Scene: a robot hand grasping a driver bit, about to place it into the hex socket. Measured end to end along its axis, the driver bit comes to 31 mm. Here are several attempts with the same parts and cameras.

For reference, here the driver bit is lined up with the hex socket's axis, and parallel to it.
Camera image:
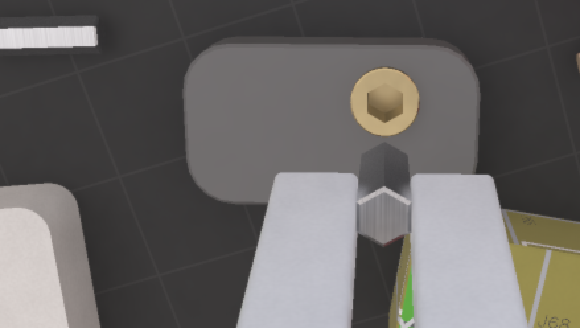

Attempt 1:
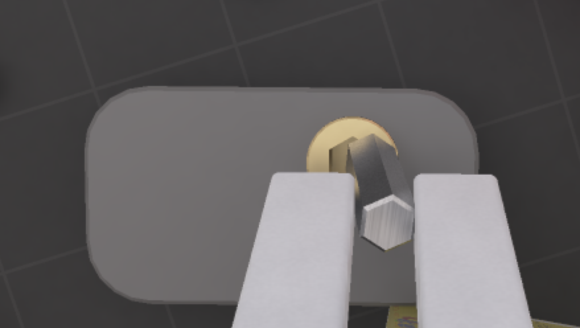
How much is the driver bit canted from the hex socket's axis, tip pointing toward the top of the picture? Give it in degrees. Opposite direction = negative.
16

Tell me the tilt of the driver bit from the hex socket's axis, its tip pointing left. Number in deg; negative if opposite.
6
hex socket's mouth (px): (352, 163)

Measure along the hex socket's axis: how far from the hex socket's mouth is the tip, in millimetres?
Can't tell exactly when looking along the axis: roughly 0 to 5 mm. A side view would settle it.

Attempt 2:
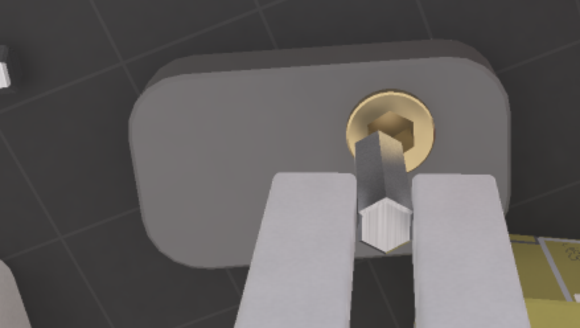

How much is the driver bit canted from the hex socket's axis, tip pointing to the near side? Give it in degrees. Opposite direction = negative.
1

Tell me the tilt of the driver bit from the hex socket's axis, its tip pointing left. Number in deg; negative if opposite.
0
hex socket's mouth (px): (391, 135)
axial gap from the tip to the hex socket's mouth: 8.8 mm

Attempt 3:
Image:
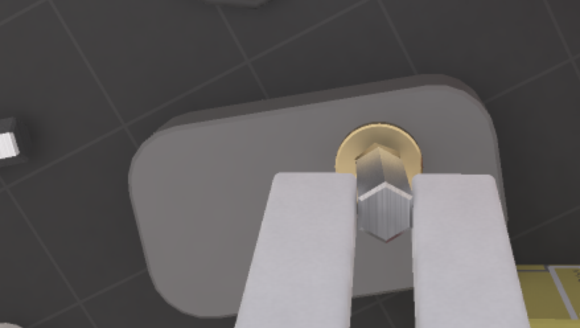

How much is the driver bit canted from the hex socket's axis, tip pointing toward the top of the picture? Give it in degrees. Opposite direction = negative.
-3

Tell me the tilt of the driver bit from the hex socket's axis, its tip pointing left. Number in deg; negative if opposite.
3
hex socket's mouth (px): (379, 167)

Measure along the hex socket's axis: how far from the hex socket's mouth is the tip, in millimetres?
Can't tell exactly when looking along the axis: roughly 0 to 13 mm. A side view would settle it.

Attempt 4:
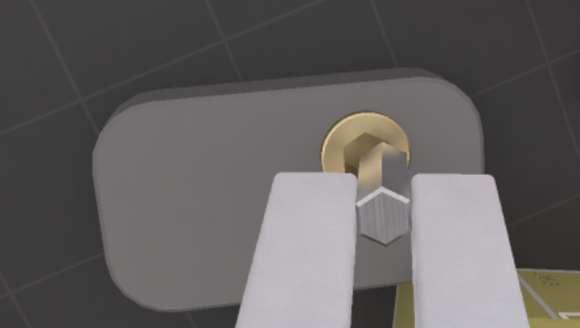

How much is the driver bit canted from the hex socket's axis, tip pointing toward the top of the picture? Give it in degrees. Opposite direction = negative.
1

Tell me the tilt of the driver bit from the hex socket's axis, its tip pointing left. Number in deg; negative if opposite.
-10
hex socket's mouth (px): (366, 158)
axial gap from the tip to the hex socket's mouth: 5.1 mm
